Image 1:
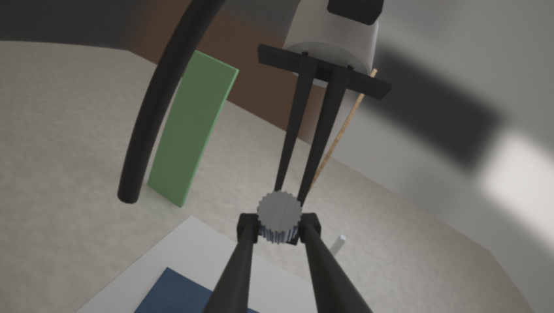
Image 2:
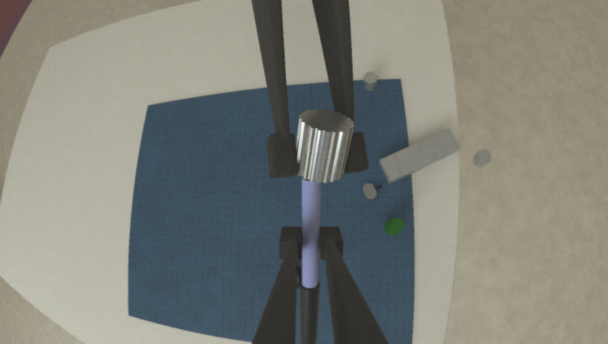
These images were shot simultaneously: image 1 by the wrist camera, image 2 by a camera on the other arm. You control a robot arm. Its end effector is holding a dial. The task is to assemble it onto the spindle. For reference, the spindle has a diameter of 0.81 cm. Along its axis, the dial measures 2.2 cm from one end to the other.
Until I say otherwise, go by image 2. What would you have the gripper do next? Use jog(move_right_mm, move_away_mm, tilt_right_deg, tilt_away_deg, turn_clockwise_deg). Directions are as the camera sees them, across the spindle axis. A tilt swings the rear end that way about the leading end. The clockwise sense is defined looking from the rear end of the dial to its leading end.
jog(-3.0, 2.9, -7, 14, 0)
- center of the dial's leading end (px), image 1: (278, 225)
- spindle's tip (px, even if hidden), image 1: (281, 232)
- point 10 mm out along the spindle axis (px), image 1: (282, 232)
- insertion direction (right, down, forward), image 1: [-0.05, 0.28, 0.96]
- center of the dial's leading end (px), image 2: (318, 168)
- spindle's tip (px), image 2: (311, 177)
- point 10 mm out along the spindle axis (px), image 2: (311, 155)
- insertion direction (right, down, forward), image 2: [0.00, 0.94, 0.34]
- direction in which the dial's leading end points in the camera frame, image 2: [-0.11, 0.82, 0.56]
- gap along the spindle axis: 6 mm
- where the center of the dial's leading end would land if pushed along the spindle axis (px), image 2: (318, 180)
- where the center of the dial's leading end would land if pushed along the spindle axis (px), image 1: (277, 225)

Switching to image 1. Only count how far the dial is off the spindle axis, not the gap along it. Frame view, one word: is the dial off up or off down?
up

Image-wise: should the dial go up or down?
Down
